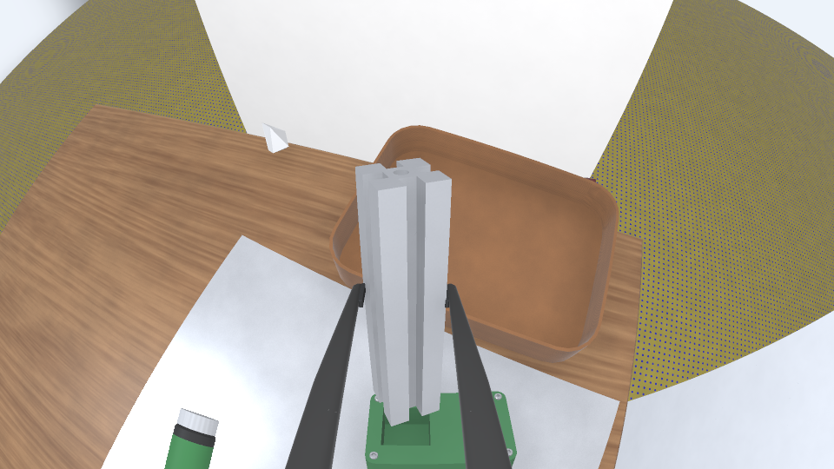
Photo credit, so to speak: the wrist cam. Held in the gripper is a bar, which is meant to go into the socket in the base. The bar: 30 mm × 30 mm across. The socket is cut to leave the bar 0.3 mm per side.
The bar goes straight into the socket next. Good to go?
No. Roll the bar 24° clockwise, as seen from its back end. Then guide it straight in.
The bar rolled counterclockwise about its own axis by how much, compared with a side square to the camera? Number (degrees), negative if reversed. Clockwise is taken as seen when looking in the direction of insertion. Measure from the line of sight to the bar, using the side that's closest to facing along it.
22
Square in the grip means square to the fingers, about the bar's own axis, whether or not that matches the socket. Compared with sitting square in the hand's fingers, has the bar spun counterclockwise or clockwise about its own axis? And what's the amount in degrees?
counterclockwise, 24°
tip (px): (405, 400)
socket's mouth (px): (406, 425)
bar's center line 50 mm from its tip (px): (404, 340)
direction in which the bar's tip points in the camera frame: [0.00, 0.88, 0.47]
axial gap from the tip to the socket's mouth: 27.5 mm
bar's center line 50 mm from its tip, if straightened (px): (404, 340)
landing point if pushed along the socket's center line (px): (406, 425)
